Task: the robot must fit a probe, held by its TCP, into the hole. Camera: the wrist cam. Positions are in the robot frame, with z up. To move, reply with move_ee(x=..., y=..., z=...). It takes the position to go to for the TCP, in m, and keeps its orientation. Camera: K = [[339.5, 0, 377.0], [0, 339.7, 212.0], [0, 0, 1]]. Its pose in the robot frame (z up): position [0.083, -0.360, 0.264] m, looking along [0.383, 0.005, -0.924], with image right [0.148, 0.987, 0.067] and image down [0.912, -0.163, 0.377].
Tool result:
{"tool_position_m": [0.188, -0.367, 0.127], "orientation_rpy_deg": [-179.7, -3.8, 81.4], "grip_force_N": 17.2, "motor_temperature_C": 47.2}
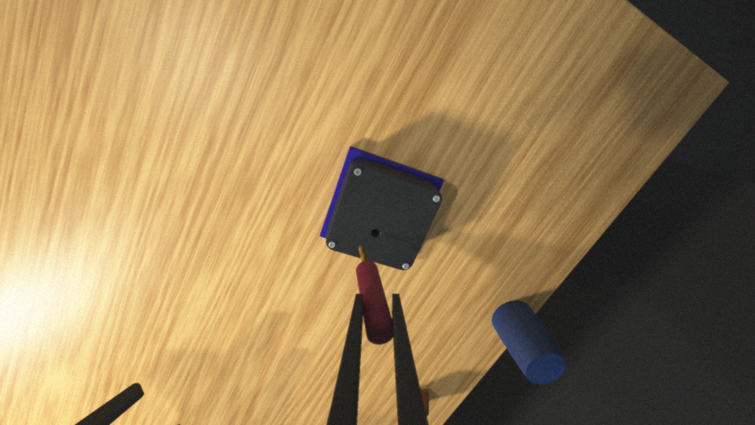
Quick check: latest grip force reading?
17.2 N

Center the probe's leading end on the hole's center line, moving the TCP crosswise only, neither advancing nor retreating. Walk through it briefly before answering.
Now at [0.188, -0.367, 0.127]
Move by [0.008, 0.011, 0.000]
x: 0.188 + 0.008 = 0.196
y: -0.367 + 0.011 = -0.356
z: 0.127 + 0.000 = 0.127
So: move_ee(x=0.196, y=-0.356, z=0.127)
